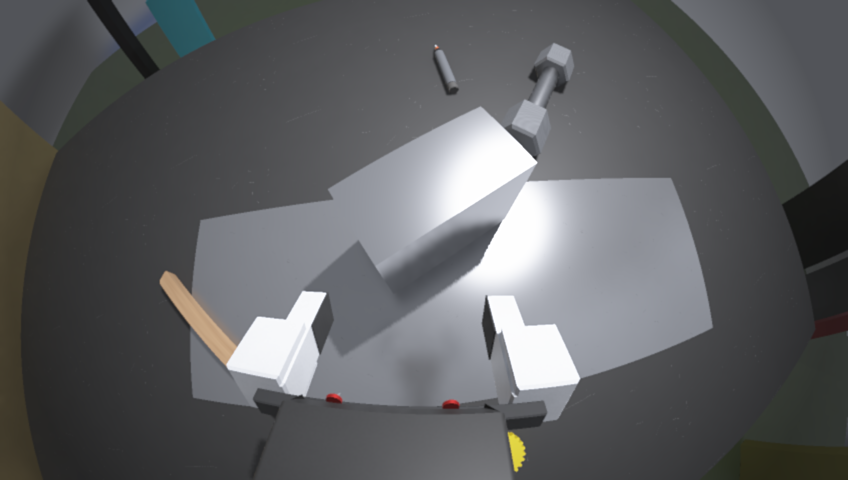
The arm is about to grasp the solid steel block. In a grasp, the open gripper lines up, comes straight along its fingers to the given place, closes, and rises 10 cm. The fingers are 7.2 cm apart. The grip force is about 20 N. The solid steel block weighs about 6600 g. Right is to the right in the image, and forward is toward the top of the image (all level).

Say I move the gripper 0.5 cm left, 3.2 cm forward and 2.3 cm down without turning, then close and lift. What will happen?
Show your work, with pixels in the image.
Open fingertips: [339, 255] and [464, 257]
Their height above the table: 11.0 cm
Way in: clear.
Between the pads: nothing. They close 0.5 cm short of it.
Answer: The fingers miss it, and close on air.

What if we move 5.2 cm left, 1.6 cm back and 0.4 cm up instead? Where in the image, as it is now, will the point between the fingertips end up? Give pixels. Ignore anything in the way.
[296, 337]

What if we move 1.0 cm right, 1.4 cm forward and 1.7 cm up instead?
[427, 270]

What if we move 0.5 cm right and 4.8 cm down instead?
[419, 318]

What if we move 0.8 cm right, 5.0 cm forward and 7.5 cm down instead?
[424, 254]
